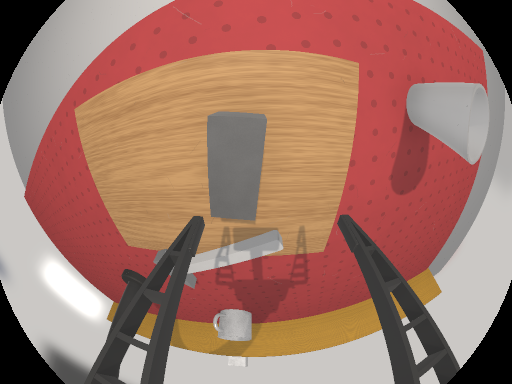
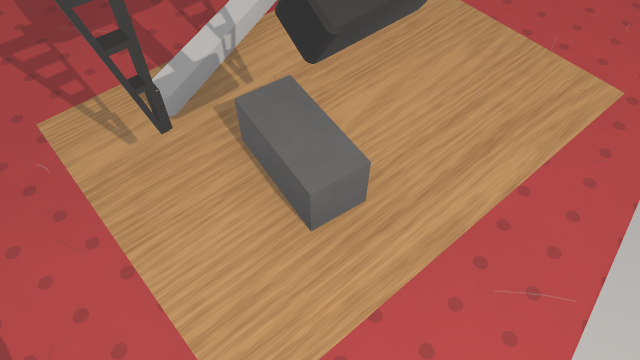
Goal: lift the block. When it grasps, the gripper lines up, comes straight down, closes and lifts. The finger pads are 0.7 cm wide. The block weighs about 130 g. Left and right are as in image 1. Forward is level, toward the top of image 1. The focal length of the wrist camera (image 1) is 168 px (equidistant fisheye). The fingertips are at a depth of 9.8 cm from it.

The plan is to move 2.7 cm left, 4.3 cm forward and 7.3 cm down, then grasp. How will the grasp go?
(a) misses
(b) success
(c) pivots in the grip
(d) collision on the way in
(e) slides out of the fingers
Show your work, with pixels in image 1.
Open fingertips: [191, 128] and [285, 125]
Their height above the table: 0.7 cm
Way in: clear.
The fingers overlap it by 3.1 cm from their tips.
Width at the pads: 4.1 cm
Once gripped, the pads press on it head-on.
Weight: about 130 g
Center of mass: [236, 165], 3.3 cm horizontally from the middle of where it's gripped
The pads can hold that.
Answer: b
